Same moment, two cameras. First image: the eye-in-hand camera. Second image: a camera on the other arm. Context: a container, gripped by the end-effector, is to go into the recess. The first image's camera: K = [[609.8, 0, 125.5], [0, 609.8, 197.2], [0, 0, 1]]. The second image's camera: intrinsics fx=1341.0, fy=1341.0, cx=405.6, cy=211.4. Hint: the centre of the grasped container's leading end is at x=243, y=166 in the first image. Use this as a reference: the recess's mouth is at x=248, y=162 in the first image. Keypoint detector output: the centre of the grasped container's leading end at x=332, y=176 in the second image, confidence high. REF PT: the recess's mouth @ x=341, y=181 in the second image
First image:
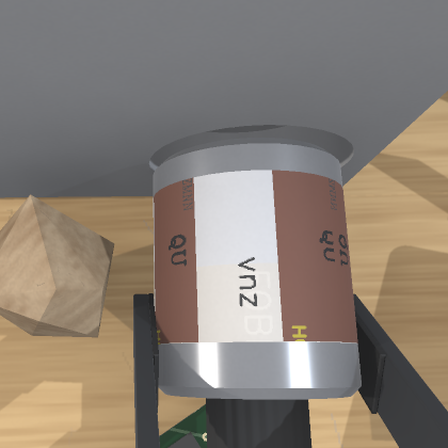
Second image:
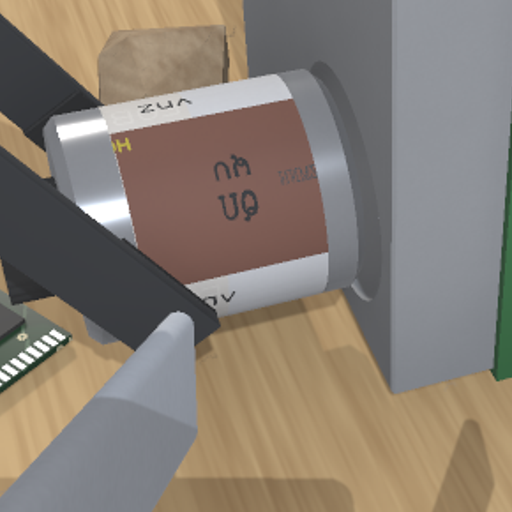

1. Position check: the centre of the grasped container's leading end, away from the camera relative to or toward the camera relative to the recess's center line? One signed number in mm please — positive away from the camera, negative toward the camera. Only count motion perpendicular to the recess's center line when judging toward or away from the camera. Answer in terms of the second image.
0.6
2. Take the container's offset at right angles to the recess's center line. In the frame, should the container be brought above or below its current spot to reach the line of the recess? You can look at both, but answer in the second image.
Below
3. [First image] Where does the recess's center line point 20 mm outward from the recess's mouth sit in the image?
x=253, y=245
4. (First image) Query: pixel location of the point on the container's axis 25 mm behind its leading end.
x=249, y=272
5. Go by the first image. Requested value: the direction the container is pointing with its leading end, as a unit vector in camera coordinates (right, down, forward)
[0.00, -0.97, 0.26]
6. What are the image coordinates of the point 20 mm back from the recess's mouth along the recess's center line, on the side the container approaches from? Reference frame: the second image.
x=240, y=203
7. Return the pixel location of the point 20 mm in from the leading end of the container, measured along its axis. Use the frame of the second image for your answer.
x=231, y=198
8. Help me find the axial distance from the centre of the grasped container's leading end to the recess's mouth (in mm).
1.3
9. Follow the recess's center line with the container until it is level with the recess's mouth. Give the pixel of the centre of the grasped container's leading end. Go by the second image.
x=339, y=175
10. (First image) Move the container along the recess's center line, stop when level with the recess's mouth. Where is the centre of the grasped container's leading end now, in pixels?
x=243, y=161
